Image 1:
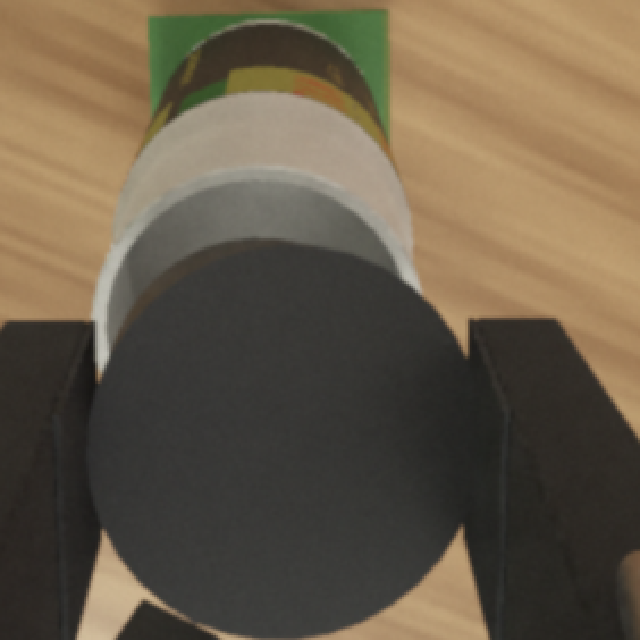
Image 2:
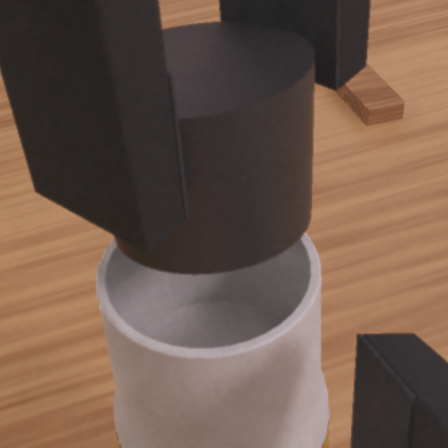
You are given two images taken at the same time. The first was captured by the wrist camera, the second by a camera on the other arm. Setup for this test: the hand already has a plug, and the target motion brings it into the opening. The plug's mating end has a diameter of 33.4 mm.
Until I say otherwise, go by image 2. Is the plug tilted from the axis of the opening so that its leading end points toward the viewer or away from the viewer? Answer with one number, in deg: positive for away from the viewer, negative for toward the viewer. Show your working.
Leading end at (211, 219)
20 mm back along its center line: (196, 103)
If it were straight, that would be at (202, 117)
The difference has a component of 16.2 px away from the viewer
At about 4.04 px/mm, that's 16.2 / 4.04 = 4.0 mm
Its back end leans asin(4.0 / 20) = 12° that way, so its leading end points toward the viewer
=> -12

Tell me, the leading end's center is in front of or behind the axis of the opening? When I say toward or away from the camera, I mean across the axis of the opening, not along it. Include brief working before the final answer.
Image 2: leading end at (211, 219), opening at (206, 269)
Image 1: leading end at (257, 385), opening at (258, 327)
Let g be the gap along the axis, d the offset away from image 2's camera, and s the offset to the right in image 2
s ≈ 1.5 mm
In image 2 it looks 7.9 mm out along the axis: 0.71 g + 0.71 d = 7.9
In image 1 it looks 6.0 mm out along the axis: 0.32 g - 0.68 d + 0.66 s = 6.0
Solving: g = 12.6 mm, d = -1.4 mm
=> in front

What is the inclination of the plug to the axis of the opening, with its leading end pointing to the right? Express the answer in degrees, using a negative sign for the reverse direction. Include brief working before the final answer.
Leading end at (211, 219)
20 mm back along its center line: (196, 103)
If it were straight, that would be at (202, 117)
The difference has a component of 4.3 px to the left
At about 6.85 px/mm, that's 4.3 / 6.85 = 0.6 mm
Its back end leans asin(0.6 / 20) = 2° that way, so its leading end points to the right
=> +2

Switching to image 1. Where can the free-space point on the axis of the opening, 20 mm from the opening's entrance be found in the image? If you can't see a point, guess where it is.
(256, 392)

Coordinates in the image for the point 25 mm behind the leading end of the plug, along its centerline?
(287, 441)

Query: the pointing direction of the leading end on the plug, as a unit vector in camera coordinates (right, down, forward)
[-0.17, -0.05, 0.99]

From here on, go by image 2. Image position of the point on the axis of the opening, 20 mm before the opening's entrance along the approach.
(197, 178)

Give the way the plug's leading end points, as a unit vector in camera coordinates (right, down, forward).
[0.16, 0.85, 0.50]

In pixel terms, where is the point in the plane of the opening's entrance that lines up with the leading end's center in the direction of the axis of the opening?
(216, 275)

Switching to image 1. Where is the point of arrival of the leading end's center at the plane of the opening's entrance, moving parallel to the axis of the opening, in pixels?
(258, 345)
